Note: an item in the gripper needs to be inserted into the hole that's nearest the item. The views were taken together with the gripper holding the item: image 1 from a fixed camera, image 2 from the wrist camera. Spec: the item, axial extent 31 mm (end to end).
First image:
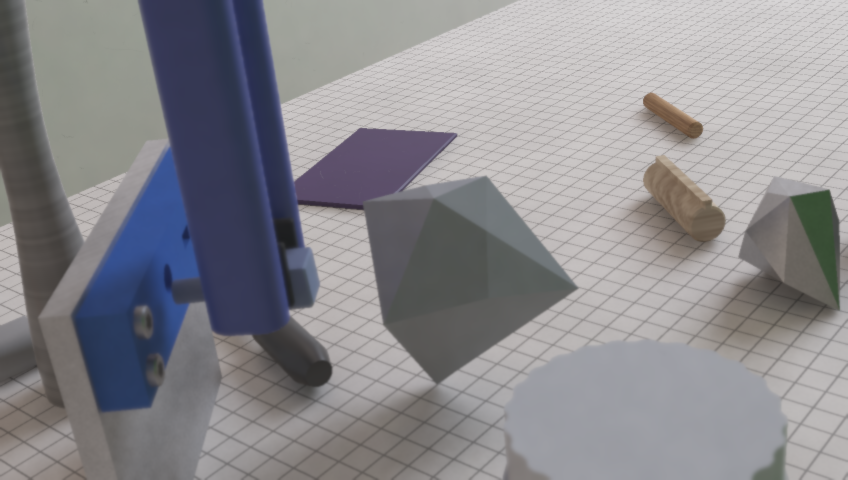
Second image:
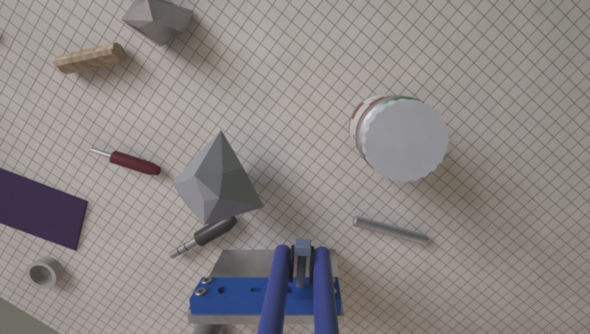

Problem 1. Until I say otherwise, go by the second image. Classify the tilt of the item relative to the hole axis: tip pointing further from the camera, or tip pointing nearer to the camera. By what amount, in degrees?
further, 4°
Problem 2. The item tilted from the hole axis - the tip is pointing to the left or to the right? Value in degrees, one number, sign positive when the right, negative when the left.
-5
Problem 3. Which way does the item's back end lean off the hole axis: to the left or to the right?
right
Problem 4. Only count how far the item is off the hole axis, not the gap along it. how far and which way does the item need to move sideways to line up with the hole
6.5 mm left
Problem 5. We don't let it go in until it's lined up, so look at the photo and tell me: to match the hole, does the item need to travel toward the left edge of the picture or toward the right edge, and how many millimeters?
Toward the left edge, 6.5 mm
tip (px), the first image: (176,292)
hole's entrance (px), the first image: (168,278)
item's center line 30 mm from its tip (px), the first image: (308,277)
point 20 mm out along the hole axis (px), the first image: (256,270)
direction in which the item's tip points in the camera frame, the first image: [-0.98, 0.12, 0.14]
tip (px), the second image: (300,285)
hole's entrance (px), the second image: (290,289)
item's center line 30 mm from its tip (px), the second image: (302,243)
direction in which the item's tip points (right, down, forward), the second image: [-0.05, 0.95, 0.32]
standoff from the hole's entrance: 3.1 mm
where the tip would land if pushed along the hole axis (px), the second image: (300,289)
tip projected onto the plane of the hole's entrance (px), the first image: (162,293)
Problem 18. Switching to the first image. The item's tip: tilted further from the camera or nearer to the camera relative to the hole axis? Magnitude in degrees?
further, 6°
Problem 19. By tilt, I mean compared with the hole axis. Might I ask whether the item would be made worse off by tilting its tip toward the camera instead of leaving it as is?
No
